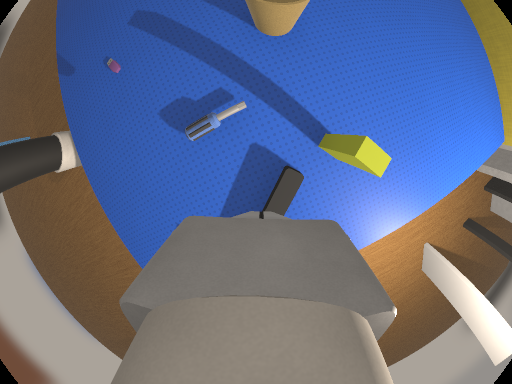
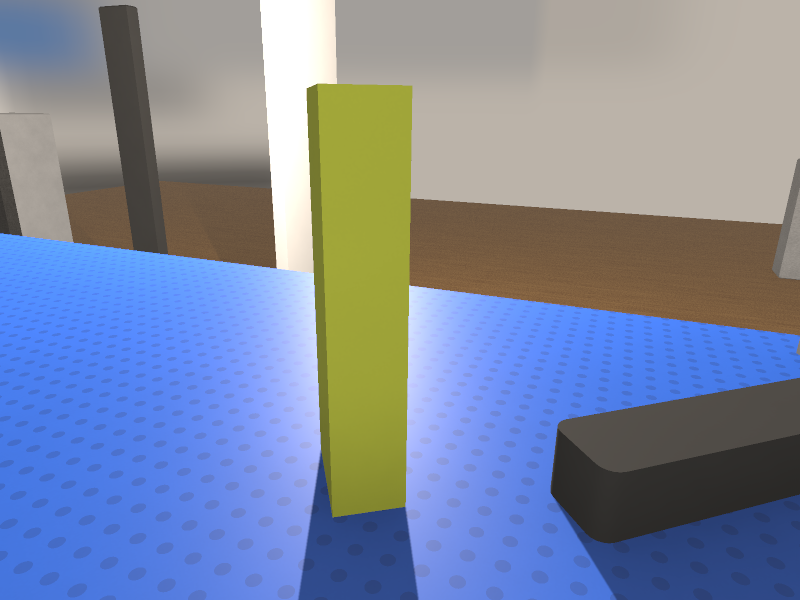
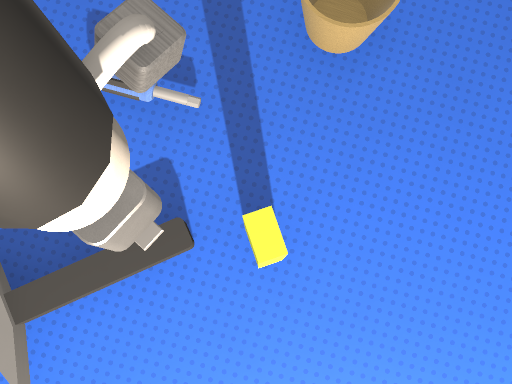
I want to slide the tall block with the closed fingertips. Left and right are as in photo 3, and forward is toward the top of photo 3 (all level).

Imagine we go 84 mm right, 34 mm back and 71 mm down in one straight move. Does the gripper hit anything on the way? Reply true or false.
true
